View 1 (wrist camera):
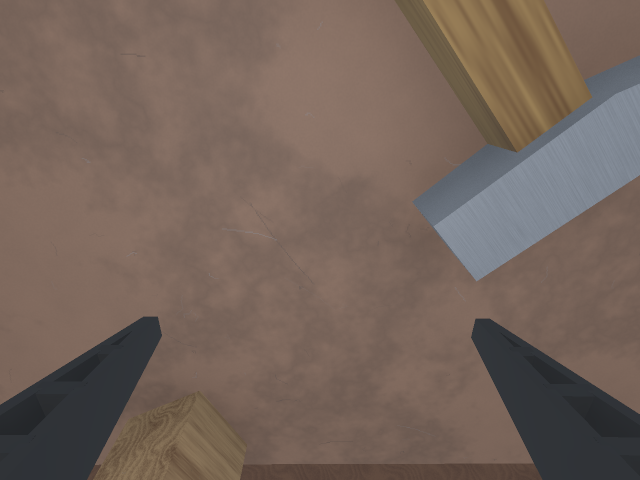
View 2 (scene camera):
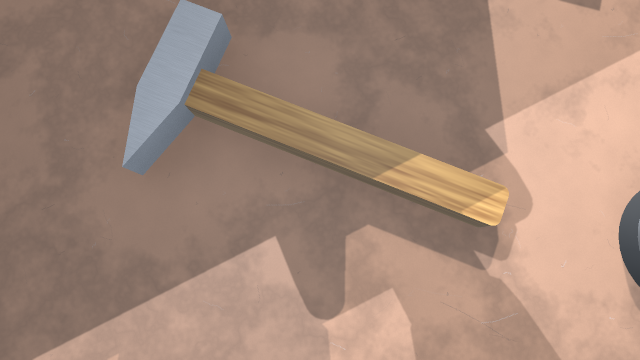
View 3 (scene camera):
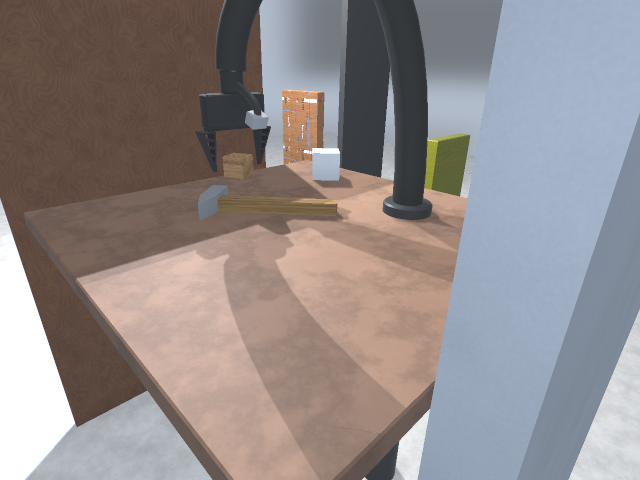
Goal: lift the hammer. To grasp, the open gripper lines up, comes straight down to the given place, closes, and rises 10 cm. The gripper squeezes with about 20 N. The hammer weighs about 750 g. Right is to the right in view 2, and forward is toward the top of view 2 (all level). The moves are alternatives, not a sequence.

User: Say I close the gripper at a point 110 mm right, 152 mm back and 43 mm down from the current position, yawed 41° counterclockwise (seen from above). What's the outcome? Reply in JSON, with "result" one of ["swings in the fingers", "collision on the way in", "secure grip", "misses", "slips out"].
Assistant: {"result": "swings in the fingers"}

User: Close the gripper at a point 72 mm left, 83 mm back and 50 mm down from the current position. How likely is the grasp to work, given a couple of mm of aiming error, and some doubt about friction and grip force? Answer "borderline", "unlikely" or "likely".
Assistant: borderline

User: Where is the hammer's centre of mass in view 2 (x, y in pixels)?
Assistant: (196, 85)

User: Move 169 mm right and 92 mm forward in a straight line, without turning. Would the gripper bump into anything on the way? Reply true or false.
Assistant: true

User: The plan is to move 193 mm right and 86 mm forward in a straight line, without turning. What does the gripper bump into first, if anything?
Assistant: The cube

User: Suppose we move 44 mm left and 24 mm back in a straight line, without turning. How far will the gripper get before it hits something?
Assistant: All the way
